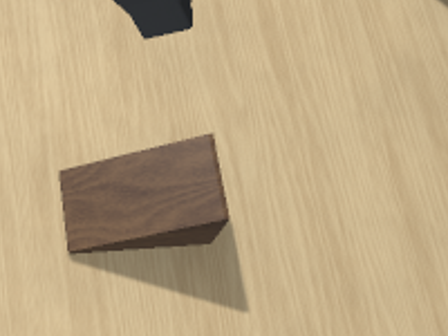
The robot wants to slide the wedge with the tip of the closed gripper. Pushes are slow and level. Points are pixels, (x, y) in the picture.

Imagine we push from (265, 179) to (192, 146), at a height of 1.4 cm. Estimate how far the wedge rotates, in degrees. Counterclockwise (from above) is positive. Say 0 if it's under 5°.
30

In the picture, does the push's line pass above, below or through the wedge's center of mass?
Above it

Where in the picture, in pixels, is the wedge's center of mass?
(157, 197)

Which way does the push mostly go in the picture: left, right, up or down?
left
